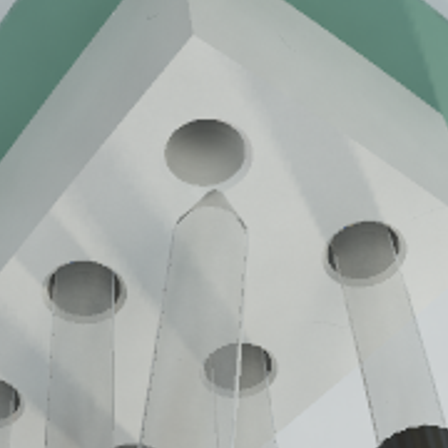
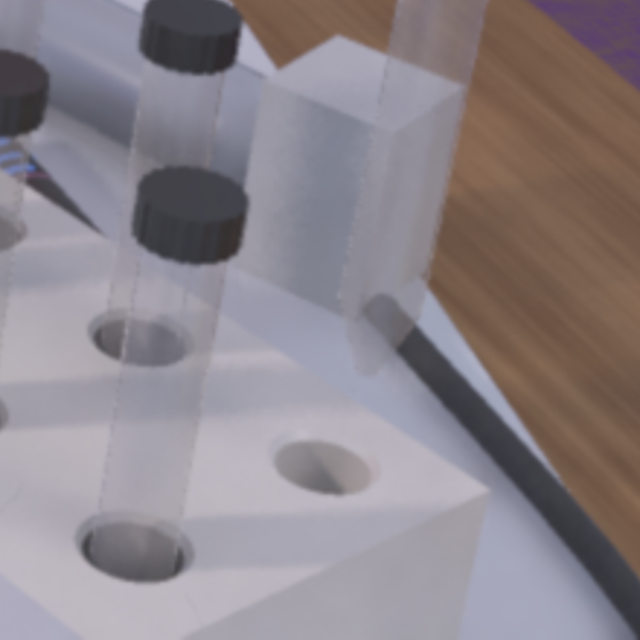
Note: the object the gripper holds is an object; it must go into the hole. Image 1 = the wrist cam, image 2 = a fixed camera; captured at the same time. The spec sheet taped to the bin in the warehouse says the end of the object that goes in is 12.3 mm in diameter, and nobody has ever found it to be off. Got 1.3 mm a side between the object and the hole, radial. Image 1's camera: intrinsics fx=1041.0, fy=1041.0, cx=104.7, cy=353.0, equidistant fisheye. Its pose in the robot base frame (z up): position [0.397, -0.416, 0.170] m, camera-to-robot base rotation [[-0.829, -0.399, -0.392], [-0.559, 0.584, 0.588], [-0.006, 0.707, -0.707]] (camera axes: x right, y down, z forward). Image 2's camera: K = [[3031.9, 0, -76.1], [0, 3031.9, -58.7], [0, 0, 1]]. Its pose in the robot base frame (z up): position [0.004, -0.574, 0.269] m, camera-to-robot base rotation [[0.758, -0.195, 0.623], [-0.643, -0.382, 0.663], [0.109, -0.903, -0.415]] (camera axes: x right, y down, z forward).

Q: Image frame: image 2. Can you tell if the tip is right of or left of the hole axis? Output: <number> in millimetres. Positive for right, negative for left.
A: 4
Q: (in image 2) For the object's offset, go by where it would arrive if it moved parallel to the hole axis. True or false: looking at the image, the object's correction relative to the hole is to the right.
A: False
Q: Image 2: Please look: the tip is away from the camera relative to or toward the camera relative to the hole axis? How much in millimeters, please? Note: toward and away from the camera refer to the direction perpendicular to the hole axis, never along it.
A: 0 mm
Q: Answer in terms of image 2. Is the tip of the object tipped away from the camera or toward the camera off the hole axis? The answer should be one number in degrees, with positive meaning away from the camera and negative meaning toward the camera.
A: -8
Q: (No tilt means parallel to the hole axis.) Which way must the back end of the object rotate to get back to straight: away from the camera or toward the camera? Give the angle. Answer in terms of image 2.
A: Toward the camera, 8°
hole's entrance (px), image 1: x=205, y=157
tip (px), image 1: x=215, y=197
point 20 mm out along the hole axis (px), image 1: x=213, y=223
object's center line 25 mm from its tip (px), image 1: x=204, y=295
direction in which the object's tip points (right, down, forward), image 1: [0.15, -0.70, 0.70]
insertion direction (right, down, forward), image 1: [0.01, -0.71, 0.71]
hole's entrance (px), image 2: x=323, y=461
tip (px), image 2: x=366, y=372
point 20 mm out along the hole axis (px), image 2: x=345, y=350
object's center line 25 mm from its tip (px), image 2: x=397, y=219
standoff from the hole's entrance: 17 mm
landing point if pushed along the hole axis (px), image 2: x=346, y=468
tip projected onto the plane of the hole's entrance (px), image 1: x=208, y=140
